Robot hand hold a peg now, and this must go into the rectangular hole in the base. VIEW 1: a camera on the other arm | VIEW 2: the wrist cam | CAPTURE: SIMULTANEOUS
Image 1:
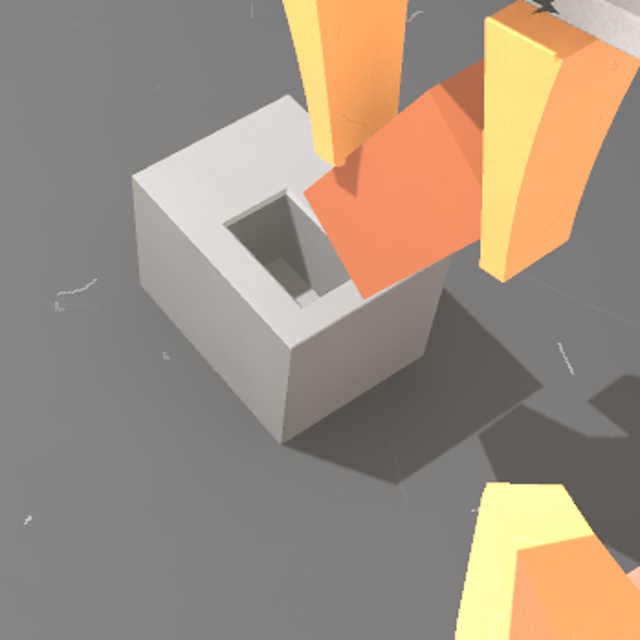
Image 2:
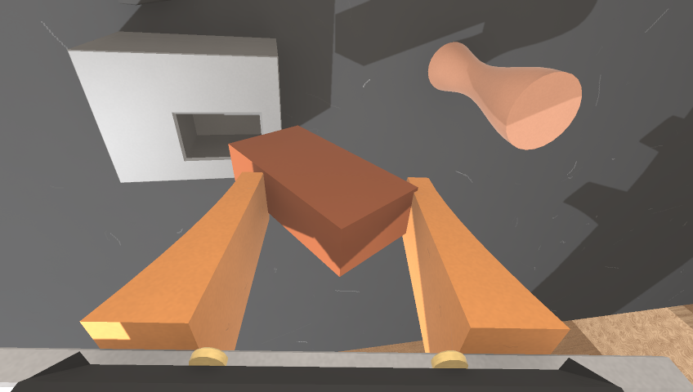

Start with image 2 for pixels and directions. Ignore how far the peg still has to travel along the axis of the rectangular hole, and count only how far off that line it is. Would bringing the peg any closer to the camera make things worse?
Yes
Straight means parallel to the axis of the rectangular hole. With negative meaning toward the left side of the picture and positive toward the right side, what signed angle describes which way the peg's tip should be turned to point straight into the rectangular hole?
+29°
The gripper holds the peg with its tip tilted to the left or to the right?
The tip is tilted to the left.
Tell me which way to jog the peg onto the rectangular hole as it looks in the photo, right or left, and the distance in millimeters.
Left, 18.2 millimeters
